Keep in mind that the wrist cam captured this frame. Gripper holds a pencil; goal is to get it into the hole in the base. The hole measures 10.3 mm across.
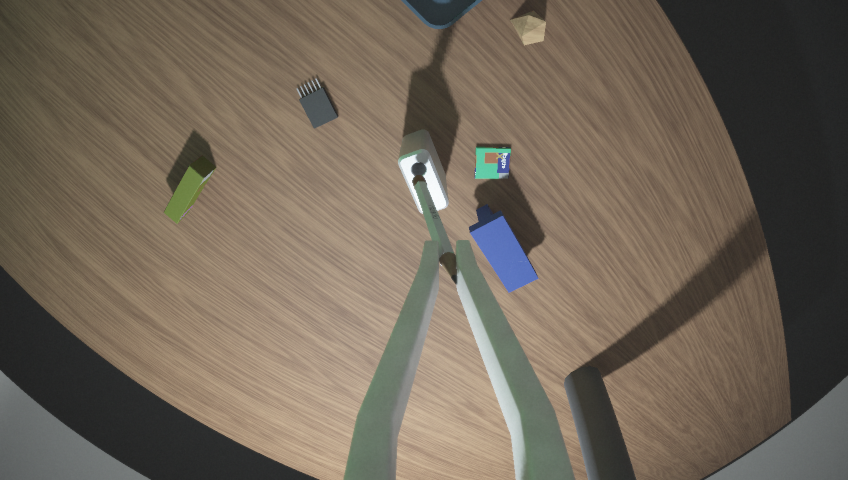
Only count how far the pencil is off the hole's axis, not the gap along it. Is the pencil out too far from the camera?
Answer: Yes
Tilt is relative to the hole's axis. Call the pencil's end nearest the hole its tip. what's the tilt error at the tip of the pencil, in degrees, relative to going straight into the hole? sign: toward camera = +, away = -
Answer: -2°
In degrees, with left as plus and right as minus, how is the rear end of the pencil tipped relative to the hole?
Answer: -9°
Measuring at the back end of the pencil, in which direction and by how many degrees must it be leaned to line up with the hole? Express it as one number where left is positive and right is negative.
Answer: +9°
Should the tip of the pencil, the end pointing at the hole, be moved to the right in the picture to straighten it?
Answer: Yes
